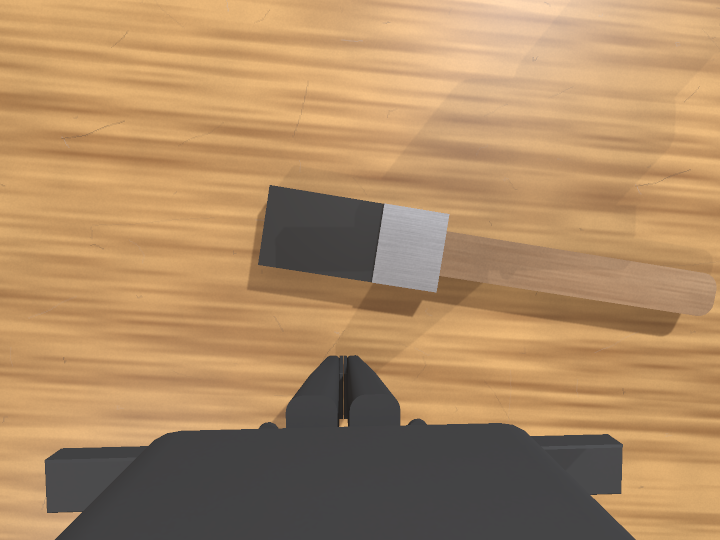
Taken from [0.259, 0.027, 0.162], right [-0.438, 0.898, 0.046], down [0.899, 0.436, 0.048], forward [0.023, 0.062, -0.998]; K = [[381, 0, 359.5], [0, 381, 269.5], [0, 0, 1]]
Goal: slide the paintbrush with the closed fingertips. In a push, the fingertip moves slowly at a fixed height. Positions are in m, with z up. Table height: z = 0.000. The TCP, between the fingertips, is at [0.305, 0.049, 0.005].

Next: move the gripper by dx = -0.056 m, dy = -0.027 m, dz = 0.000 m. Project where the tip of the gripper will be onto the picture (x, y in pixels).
[343, 226]

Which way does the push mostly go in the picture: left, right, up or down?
up

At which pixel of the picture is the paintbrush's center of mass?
[462, 257]

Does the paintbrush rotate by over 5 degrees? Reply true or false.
true

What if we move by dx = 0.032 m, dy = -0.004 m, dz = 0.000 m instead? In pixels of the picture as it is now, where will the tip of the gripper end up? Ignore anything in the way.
[302, 438]
